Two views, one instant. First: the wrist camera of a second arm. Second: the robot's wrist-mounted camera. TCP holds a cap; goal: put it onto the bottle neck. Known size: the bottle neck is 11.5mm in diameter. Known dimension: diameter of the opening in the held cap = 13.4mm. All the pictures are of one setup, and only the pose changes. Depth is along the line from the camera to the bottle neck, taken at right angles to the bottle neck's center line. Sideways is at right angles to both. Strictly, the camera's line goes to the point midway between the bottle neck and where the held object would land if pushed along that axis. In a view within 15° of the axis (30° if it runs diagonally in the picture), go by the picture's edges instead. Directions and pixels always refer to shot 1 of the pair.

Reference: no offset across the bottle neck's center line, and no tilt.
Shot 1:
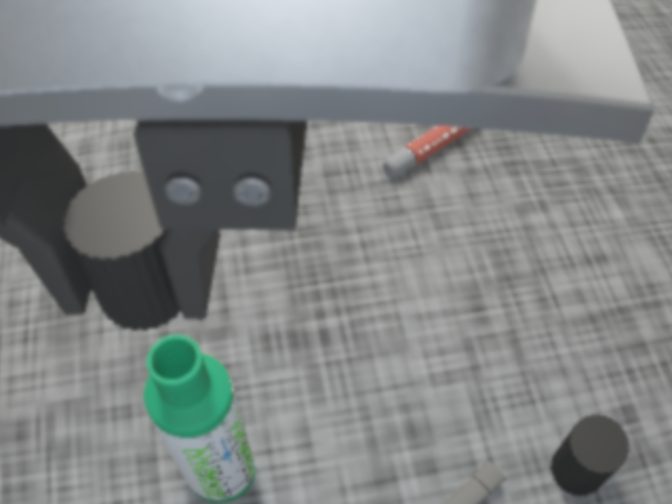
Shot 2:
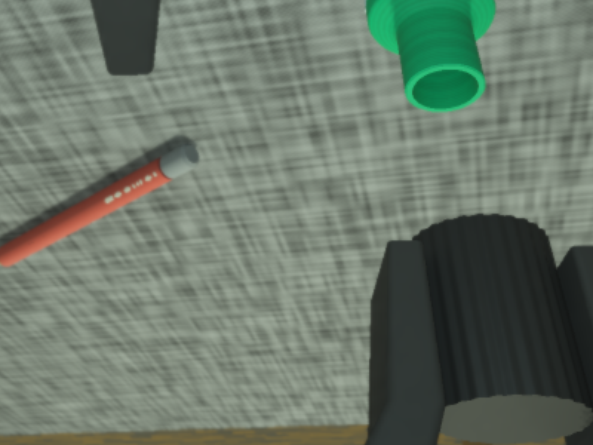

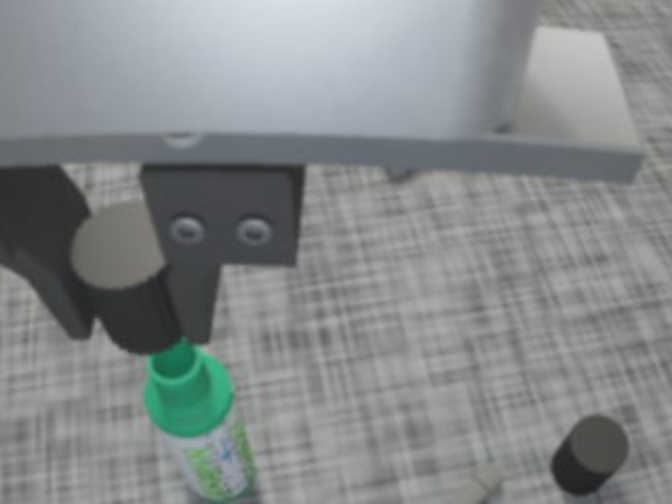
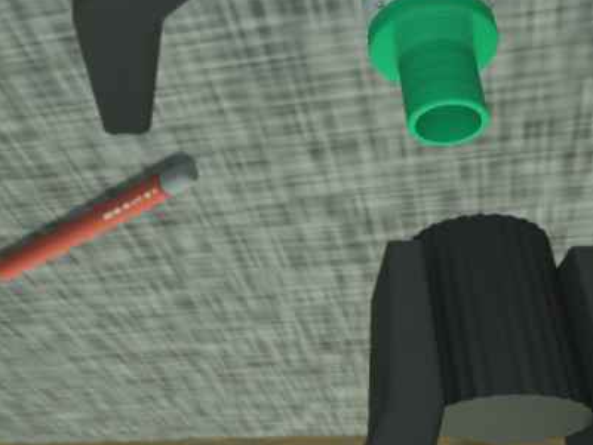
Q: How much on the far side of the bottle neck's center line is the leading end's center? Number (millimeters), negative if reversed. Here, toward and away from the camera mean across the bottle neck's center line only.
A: -2
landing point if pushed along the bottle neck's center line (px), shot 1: (172, 367)

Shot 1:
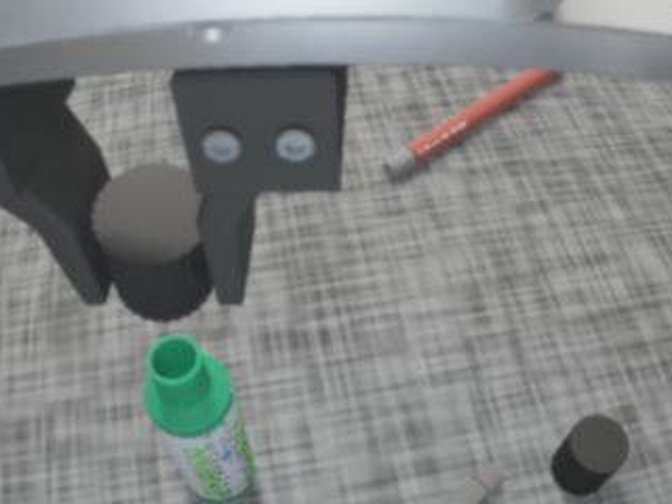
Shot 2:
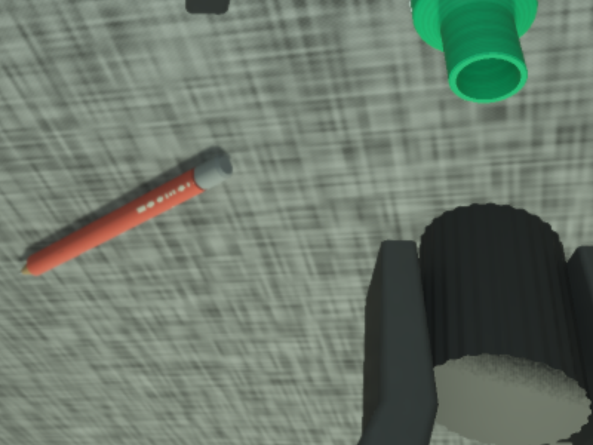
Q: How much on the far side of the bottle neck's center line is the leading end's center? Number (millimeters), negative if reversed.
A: -2
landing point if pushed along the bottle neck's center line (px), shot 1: (194, 360)

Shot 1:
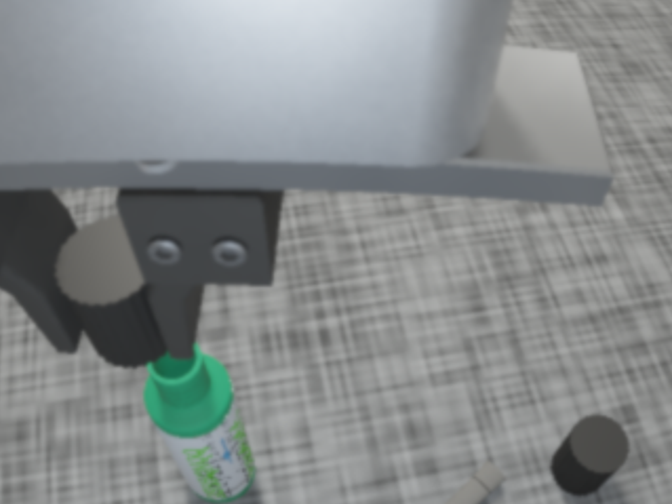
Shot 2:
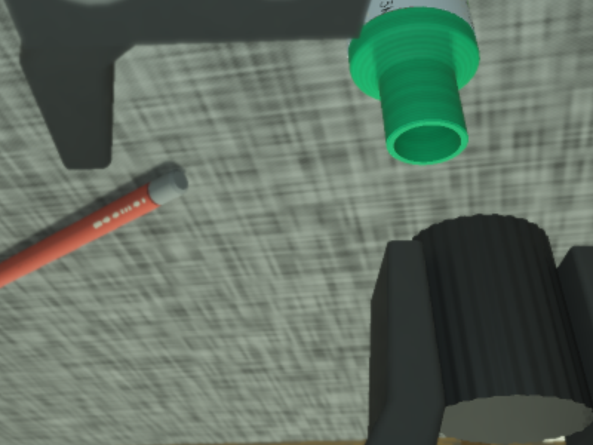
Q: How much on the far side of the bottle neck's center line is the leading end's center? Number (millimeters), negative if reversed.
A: -1
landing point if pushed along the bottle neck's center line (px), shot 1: (156, 372)

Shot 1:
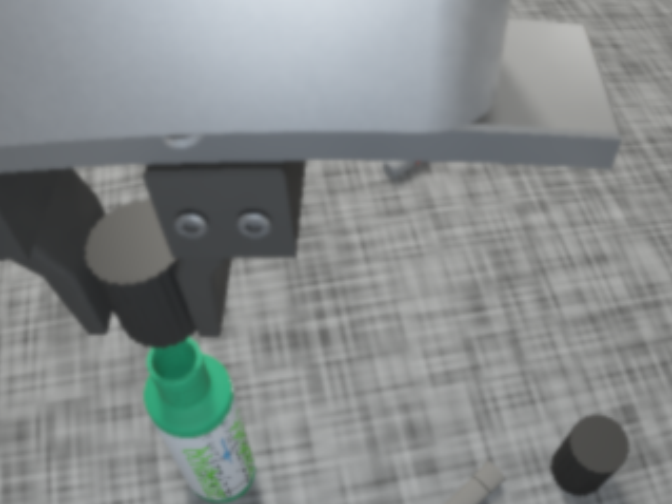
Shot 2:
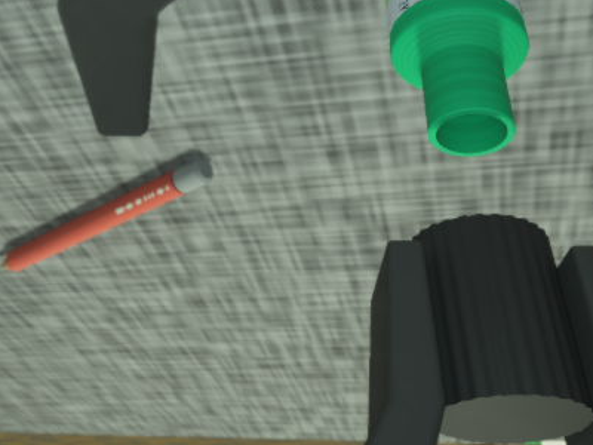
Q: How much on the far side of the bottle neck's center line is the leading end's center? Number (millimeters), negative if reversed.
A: +1
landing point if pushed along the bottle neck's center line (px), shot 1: (180, 350)

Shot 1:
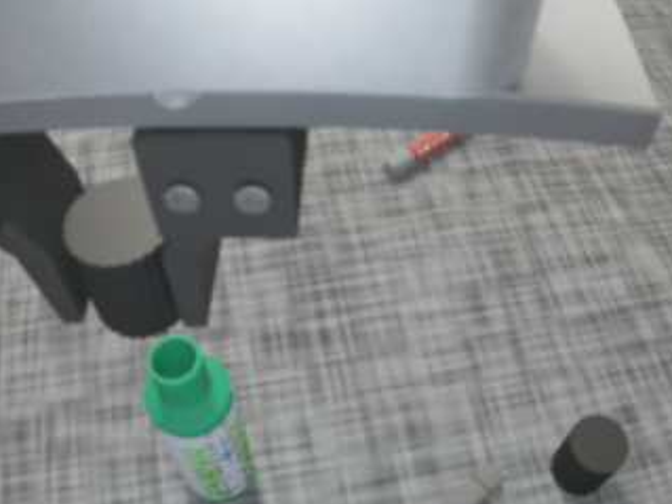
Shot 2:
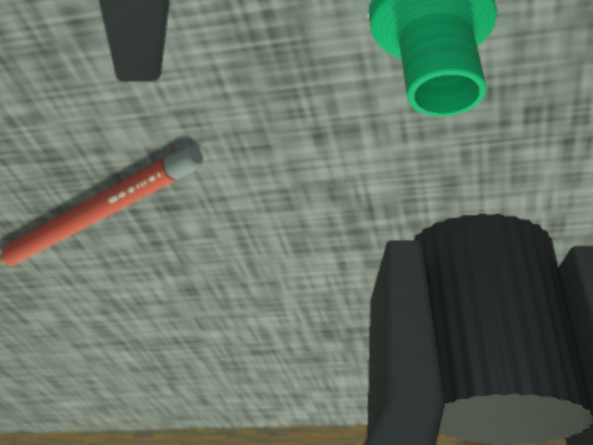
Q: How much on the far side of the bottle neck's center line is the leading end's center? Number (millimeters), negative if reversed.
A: -2
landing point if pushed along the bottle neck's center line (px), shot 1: (173, 366)
